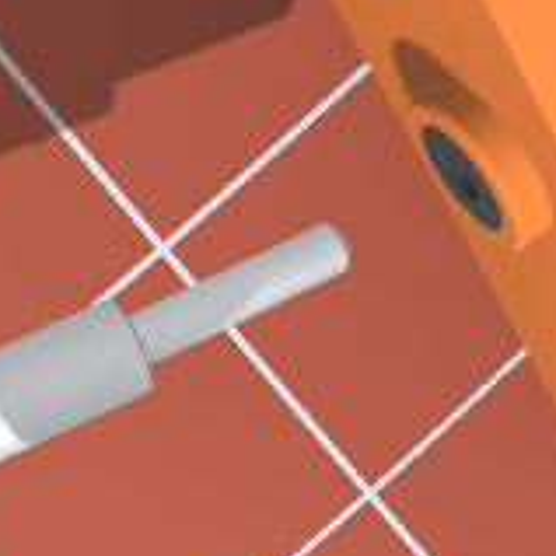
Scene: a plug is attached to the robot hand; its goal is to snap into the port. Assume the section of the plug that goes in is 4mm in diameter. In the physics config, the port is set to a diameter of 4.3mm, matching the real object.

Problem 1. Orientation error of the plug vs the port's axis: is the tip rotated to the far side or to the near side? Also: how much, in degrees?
Far side, 7°

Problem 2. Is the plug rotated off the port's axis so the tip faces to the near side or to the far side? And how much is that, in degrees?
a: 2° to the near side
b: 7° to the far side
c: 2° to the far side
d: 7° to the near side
b

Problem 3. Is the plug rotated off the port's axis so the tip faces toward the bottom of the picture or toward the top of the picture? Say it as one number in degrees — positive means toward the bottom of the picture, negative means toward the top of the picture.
9

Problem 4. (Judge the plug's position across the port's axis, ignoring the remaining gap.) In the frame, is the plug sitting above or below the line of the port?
Above

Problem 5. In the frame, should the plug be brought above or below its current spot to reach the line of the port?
Below

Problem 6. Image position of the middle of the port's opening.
(461, 178)

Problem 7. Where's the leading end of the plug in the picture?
(340, 243)

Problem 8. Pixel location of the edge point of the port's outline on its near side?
(467, 173)

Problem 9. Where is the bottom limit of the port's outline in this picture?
(477, 200)

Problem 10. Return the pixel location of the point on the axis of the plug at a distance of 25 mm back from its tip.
(43, 384)

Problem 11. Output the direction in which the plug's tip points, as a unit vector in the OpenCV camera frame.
[0.91, -0.38, 0.19]

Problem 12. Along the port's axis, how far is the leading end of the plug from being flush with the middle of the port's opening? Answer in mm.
10.9 mm

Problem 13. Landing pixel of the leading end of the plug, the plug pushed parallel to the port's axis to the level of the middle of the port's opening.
(453, 161)

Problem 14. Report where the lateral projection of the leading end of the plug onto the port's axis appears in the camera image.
(350, 260)
